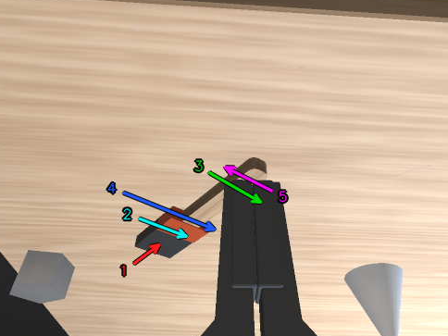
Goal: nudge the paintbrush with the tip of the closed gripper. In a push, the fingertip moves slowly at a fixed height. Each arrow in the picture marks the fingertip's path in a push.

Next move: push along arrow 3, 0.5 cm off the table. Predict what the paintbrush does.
It slides, and turns clockwise by about 30° (seen from above).
